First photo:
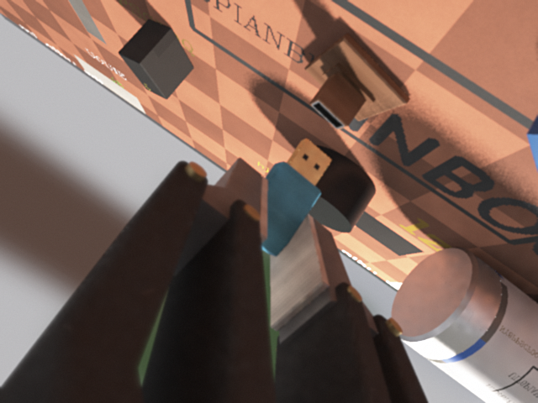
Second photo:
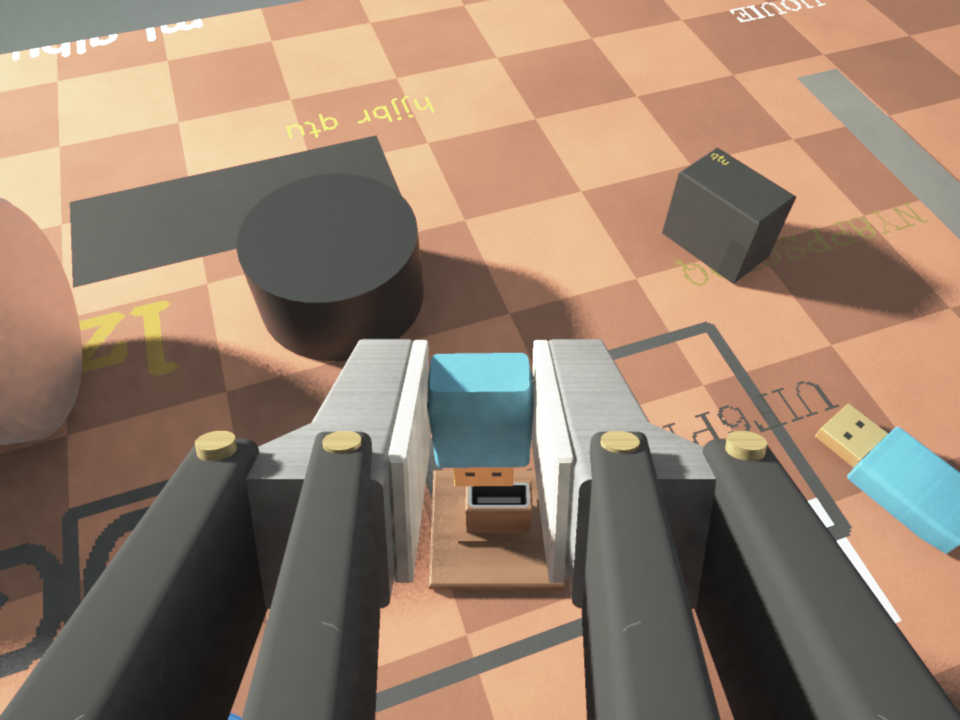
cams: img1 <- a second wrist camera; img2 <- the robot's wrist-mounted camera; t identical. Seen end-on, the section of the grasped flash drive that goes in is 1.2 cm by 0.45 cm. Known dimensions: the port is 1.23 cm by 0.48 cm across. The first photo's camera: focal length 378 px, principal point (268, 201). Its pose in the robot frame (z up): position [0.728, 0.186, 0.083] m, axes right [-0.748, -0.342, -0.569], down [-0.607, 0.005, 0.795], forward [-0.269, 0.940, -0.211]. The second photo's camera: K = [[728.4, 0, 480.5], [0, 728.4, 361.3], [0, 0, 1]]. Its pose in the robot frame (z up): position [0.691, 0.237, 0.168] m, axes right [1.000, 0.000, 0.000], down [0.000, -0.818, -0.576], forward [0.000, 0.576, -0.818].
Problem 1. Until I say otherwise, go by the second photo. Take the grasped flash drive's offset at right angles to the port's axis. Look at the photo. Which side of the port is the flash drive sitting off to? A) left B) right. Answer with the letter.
A
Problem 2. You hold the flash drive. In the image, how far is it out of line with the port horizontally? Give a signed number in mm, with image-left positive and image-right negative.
+3.3 mm
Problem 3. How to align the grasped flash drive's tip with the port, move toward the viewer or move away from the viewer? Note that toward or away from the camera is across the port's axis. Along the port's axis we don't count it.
Away
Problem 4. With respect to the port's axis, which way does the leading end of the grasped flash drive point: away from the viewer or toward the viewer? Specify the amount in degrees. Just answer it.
Away, 1 degree
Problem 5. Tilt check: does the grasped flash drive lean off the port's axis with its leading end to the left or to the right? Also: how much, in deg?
Right, 1 degree
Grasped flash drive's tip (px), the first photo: (316, 149)
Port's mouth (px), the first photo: (327, 115)
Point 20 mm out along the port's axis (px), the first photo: (297, 158)
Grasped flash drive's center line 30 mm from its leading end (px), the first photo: (269, 220)
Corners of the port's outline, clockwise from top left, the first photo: (312, 105), (318, 102), (343, 125), (336, 127)
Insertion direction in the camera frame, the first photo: [0.57, -0.79, 0.21]
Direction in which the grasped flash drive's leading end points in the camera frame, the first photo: [0.55, -0.81, 0.22]
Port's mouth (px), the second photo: (498, 494)
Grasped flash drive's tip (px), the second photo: (484, 476)
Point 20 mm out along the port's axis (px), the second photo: (501, 452)
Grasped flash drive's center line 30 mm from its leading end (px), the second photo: (480, 400)
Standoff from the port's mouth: 13.8 mm
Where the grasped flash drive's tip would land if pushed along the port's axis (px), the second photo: (483, 504)
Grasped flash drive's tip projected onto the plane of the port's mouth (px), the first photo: (337, 120)
